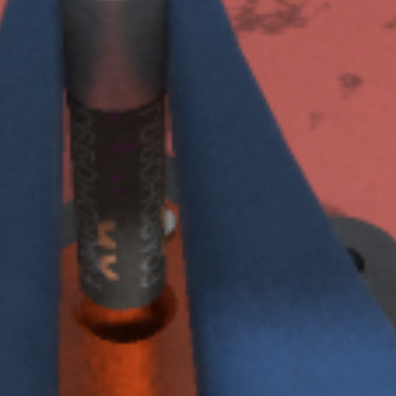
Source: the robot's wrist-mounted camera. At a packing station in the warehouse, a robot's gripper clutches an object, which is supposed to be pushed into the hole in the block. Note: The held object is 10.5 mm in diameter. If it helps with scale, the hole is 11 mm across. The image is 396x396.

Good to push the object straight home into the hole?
Yes. It's lined up and straight, so push it straight in.

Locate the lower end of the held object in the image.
(123, 280)

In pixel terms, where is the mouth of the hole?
(123, 304)

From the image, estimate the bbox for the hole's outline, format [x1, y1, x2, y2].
[79, 273, 168, 336]

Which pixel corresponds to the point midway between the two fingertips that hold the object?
(113, 4)

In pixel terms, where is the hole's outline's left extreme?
(79, 305)

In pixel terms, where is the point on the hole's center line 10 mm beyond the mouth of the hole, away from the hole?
(121, 246)

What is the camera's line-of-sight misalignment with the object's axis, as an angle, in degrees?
44°

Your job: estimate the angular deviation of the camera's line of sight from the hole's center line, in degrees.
43°

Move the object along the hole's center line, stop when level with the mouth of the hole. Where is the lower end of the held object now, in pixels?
(123, 304)
